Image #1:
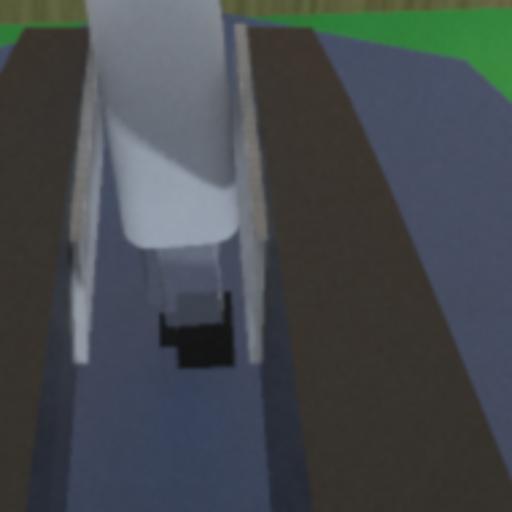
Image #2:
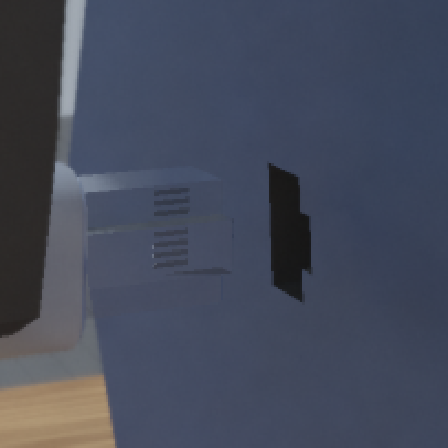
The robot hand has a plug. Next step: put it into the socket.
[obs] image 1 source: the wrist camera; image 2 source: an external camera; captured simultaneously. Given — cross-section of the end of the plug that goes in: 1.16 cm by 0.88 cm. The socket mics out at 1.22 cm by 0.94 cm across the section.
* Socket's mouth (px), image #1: [205, 328]
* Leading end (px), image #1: [193, 286]
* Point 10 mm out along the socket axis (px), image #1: [203, 268]
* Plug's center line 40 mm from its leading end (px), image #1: [158, 20]
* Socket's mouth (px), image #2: [285, 232]
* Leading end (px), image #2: [208, 233]
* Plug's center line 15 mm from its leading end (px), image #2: [59, 249]
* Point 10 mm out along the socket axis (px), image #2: [188, 246]
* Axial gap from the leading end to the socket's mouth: 0.85 cm
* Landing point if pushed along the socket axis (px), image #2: [290, 221]
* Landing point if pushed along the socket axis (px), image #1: [196, 337]
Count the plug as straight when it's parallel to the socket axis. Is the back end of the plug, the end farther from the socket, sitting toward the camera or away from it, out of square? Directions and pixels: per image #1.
Toward the camera
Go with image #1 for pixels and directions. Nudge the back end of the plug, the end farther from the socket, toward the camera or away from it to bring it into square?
Away from it
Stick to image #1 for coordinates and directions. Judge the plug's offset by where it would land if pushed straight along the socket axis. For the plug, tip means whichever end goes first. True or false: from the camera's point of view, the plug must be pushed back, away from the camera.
True
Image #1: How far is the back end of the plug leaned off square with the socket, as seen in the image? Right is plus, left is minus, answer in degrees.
-4°
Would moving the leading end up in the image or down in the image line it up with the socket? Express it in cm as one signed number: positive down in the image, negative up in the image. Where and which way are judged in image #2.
0.10
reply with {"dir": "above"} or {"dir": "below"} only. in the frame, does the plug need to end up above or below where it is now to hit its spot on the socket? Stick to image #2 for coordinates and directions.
{"dir": "below"}
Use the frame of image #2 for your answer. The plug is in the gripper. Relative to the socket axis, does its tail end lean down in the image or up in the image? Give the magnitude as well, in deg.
Up, 2°
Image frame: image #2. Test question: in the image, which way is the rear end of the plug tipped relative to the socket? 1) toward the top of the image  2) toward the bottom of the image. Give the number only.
1
